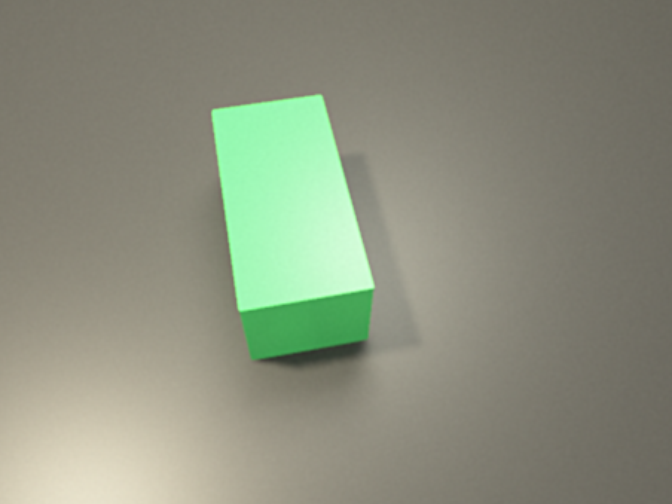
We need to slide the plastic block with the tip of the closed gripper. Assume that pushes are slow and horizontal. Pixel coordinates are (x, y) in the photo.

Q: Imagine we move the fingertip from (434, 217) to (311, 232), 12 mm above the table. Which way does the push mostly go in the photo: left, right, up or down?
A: left

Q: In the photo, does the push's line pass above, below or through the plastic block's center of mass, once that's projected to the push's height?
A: Through it

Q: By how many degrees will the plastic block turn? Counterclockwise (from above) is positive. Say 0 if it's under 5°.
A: 0
